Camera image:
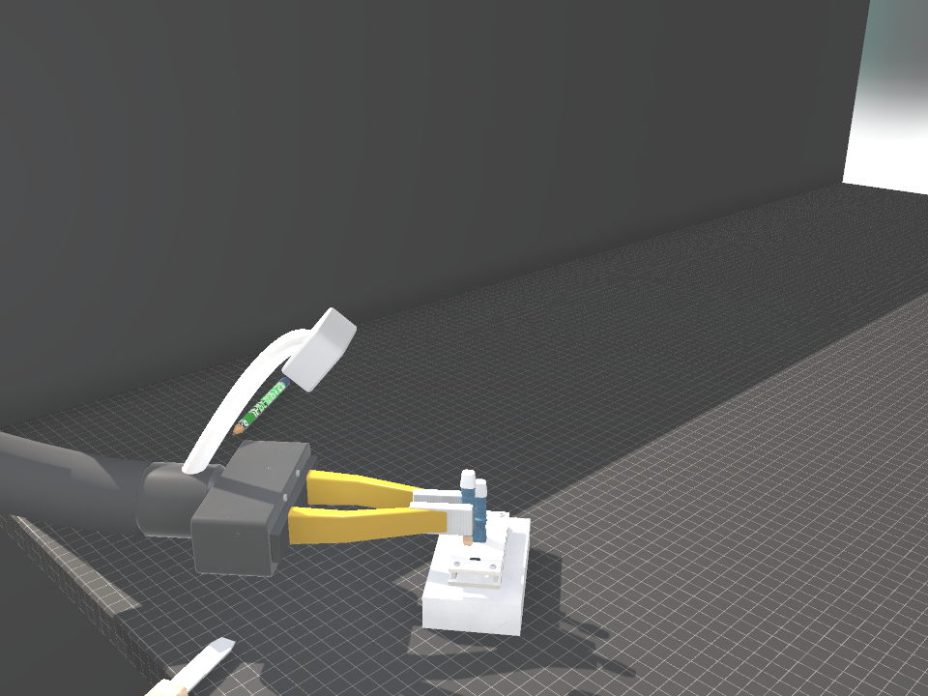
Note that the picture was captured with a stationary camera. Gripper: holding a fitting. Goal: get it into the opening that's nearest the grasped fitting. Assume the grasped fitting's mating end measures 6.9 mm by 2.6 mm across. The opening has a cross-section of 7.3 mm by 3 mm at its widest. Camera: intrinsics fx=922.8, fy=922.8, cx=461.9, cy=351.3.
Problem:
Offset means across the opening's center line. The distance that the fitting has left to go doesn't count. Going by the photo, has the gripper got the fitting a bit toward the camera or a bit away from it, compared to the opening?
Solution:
A bit away from the camera, 3.6 mm.
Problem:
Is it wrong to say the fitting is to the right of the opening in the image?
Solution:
Yes
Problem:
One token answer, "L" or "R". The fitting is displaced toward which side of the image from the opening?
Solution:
L
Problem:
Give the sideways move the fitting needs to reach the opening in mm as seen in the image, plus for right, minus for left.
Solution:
+5.2 mm
